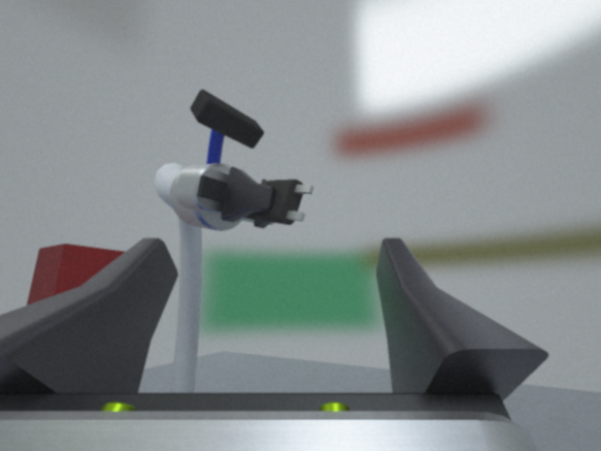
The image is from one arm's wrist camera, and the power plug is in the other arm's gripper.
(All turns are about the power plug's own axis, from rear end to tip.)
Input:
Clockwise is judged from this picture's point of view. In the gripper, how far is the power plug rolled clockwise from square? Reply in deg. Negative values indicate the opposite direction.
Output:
8
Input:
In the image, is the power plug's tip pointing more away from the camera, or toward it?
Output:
toward
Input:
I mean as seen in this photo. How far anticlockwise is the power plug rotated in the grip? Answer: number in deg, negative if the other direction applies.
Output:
-8
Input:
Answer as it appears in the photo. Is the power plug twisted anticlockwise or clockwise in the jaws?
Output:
clockwise
